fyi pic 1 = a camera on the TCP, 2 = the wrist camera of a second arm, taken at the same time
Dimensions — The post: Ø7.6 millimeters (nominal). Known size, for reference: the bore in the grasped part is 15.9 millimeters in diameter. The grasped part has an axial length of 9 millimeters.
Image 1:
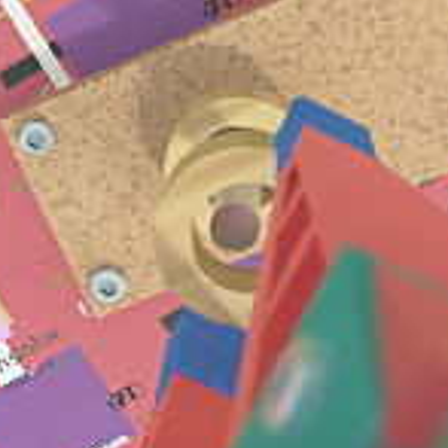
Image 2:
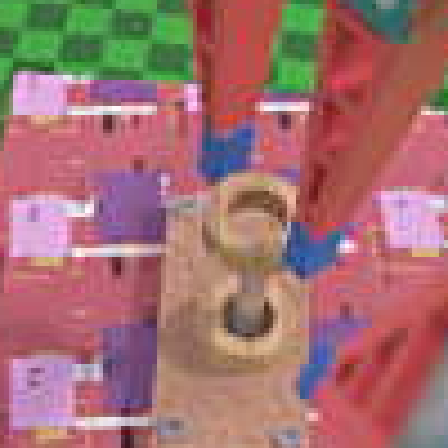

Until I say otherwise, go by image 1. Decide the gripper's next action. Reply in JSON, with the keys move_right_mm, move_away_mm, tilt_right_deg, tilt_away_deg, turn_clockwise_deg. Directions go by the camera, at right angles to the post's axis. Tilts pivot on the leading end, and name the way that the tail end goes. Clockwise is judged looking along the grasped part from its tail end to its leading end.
{"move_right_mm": -2.0, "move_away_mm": 3.5, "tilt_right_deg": 0, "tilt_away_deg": 0, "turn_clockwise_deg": 0}
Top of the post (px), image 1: x=234, y=227
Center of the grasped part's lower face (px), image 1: x=249, y=216
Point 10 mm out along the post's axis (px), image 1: x=232, y=253
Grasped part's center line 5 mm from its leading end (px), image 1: x=248, y=228
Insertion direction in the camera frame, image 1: [0.00, -0.16, 0.99]
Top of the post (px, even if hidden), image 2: x=259, y=255
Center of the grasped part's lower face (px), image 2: x=253, y=234
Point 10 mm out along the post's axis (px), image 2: x=264, y=232
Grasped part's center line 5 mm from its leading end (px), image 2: x=255, y=222
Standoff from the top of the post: 4.2 mm
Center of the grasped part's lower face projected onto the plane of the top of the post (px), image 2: x=251, y=244
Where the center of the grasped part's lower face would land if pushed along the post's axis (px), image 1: x=249, y=206
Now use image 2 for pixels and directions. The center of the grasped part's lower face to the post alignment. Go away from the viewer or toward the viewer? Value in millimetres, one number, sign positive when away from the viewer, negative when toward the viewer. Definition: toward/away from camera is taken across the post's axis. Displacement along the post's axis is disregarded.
-3.1
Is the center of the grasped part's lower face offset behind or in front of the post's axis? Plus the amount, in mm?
Behind, 3.1 mm
